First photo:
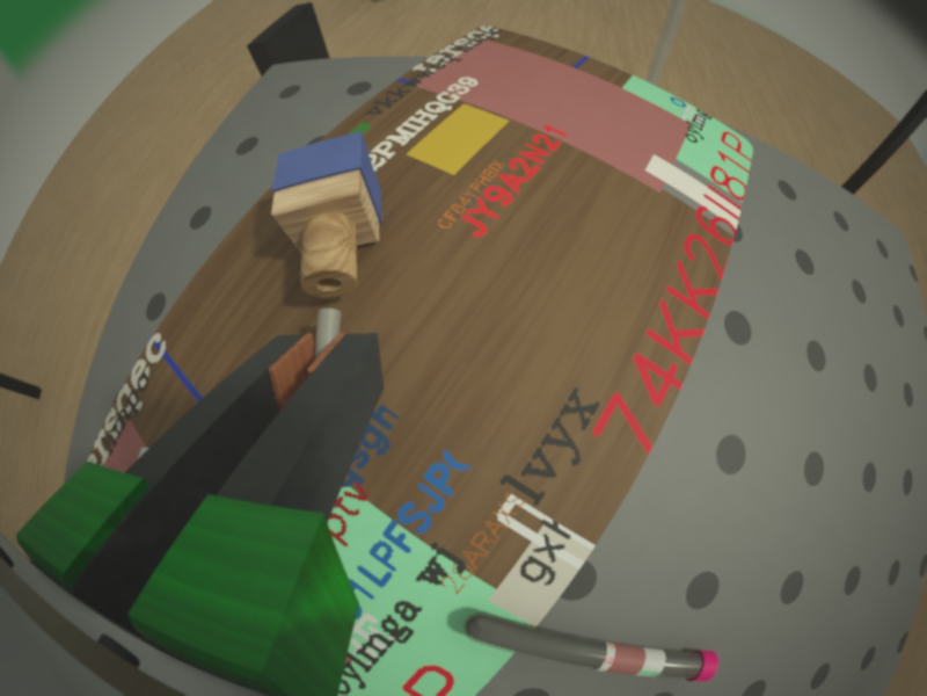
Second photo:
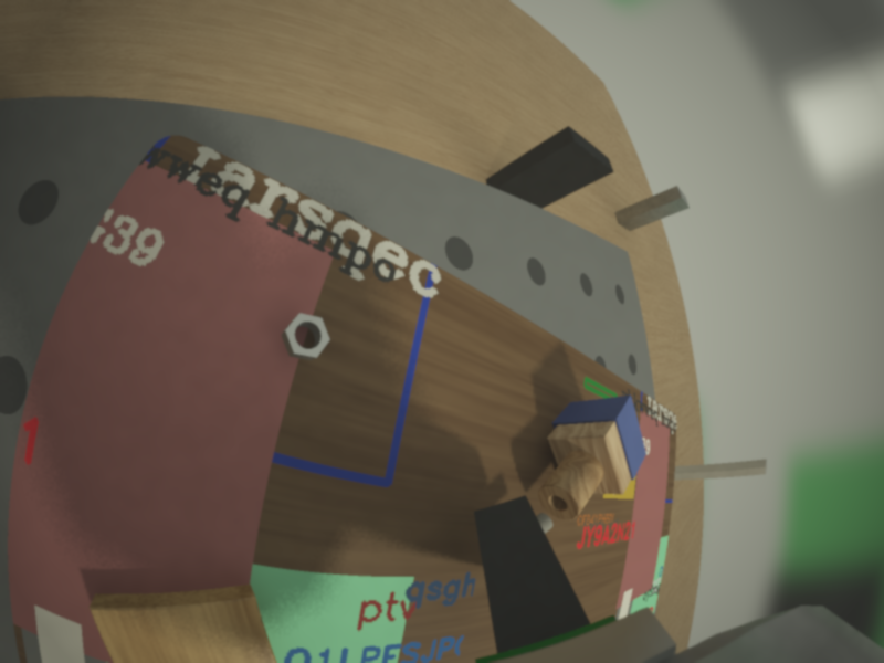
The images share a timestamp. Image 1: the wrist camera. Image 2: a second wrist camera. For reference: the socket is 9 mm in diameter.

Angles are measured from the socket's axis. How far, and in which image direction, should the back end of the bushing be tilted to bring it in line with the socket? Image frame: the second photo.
10.3° to the right
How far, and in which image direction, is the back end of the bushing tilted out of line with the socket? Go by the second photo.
10.3° to the left
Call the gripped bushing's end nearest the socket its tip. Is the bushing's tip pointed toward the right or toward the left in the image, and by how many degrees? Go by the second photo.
Toward the right, 10.3°
